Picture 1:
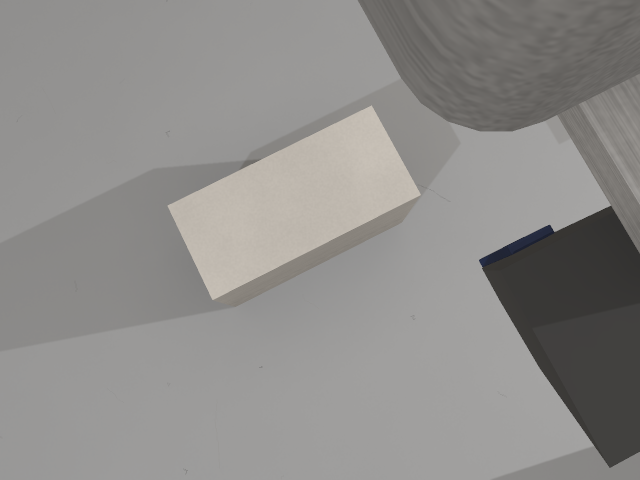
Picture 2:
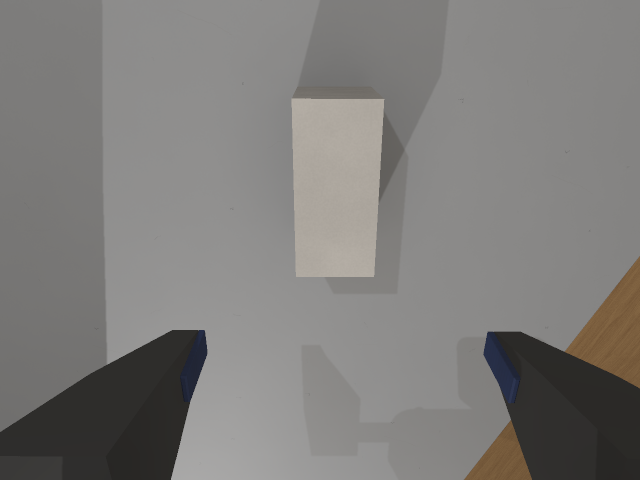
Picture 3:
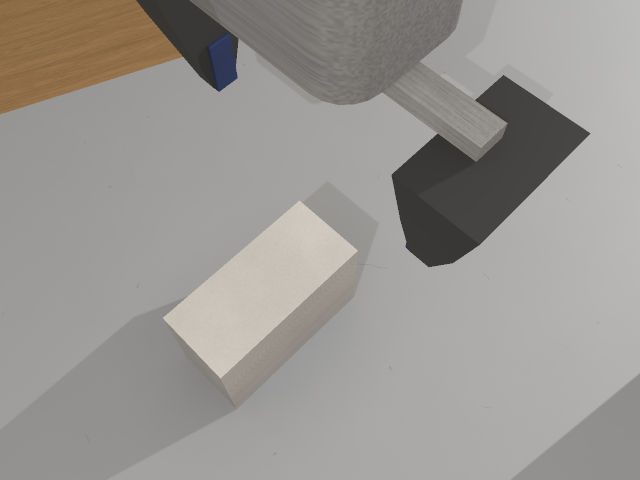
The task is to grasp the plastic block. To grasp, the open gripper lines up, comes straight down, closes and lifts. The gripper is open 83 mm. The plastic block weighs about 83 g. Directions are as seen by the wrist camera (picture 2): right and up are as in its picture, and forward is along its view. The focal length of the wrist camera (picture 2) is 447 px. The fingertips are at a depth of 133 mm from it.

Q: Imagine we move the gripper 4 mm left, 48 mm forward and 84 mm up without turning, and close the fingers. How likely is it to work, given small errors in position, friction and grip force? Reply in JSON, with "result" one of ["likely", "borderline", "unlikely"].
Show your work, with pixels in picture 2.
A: Open fingertips: [228, 106] and [432, 107]
Their height above the table: 12 mm
Way in: clear.
The fingers overlap it by 32 mm from their tips.
Width at the pads: 31 mm
Once gripped, the pads press on it head-on.
Weight: about 83 g
Center of mass: [334, 178], 27 mm horizontally from the middle of where it's gripped
The pads can hold that.
Answer: {"result": "likely"}

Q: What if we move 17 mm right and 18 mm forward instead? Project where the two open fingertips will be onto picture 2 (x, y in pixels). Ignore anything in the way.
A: [270, 329] and [515, 330]

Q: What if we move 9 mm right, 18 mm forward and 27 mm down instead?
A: [245, 408] and [490, 409]

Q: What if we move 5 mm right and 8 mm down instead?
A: [224, 368] and [502, 369]

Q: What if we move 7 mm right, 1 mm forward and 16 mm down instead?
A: [229, 392] and [506, 393]

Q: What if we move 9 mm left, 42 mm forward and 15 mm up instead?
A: [211, 278] and [423, 279]

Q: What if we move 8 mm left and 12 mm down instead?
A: [179, 379] and [457, 380]

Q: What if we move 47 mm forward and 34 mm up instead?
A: [236, 229] and [441, 230]
